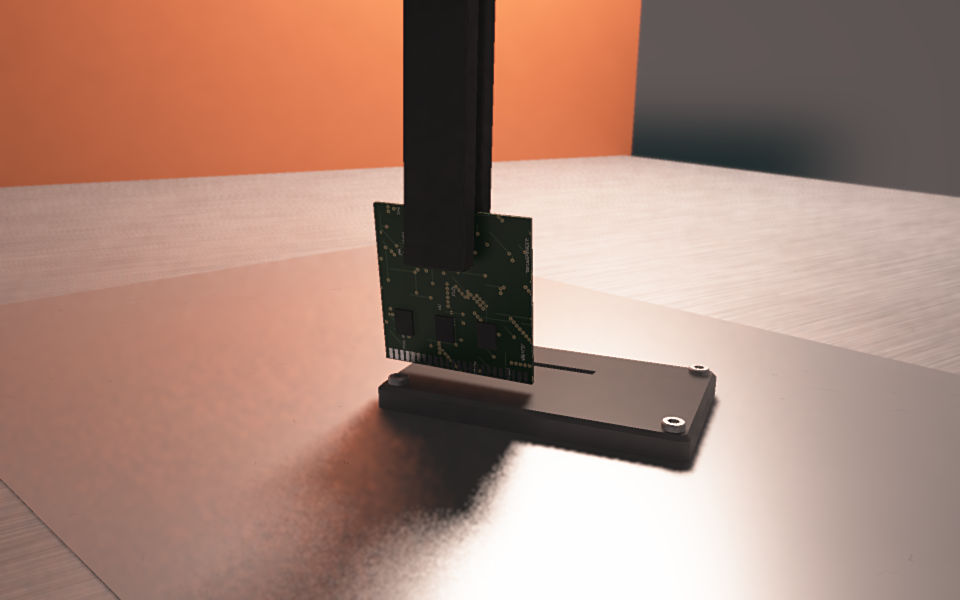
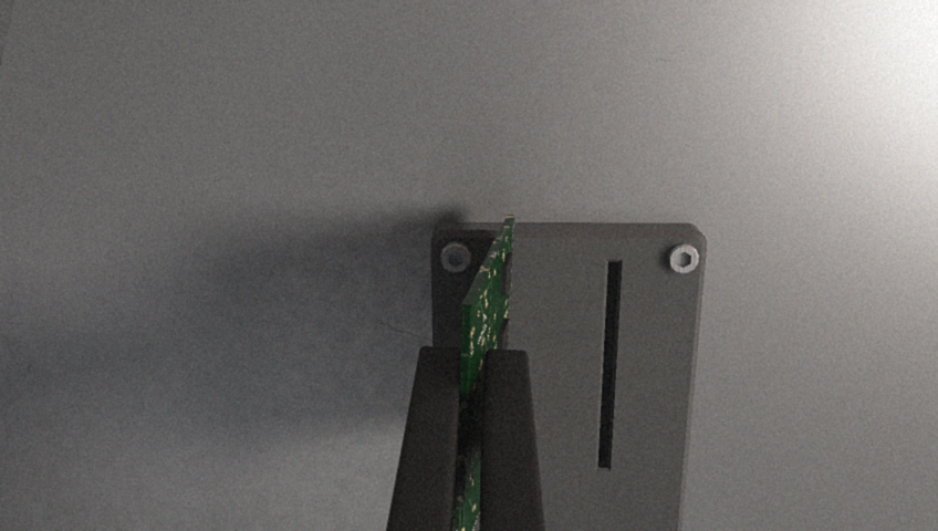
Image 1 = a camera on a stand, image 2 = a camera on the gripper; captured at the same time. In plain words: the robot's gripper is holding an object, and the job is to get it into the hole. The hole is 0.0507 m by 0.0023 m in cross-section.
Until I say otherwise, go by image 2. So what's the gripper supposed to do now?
Tilt the object's back end 9 degrees right, pivoting on its leading end. Roll it 2 degrees counterclockwise, as seen from its back end. Move the object 20.4 mm right and 15.9 mm to the far side. Then slide it straight in.
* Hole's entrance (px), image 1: (517, 361)
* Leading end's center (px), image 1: (457, 370)
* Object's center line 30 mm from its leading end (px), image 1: (453, 280)
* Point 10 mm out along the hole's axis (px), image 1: (518, 332)
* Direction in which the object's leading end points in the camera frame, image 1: [0.03, 0.92, 0.39]
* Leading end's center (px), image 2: (505, 325)
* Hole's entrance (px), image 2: (608, 370)
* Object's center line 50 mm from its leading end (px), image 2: (463, 443)
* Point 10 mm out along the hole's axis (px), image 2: (614, 390)
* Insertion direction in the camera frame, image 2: [0.02, -0.32, 0.95]
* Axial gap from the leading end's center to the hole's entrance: 2.6 mm
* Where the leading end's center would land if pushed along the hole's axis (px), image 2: (505, 320)
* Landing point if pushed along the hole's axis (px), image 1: (457, 378)
